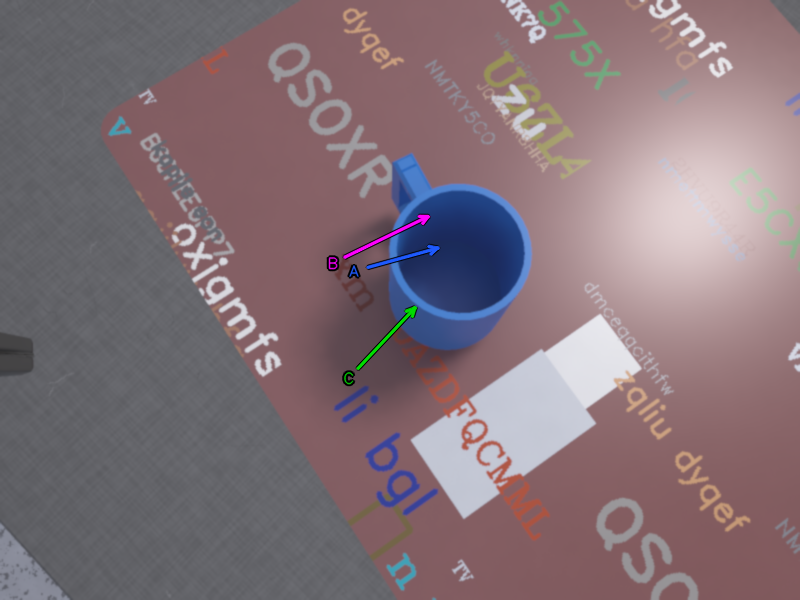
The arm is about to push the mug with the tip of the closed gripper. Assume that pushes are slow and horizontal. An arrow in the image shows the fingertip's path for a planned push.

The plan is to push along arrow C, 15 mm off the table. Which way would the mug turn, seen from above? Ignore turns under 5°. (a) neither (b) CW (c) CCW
a
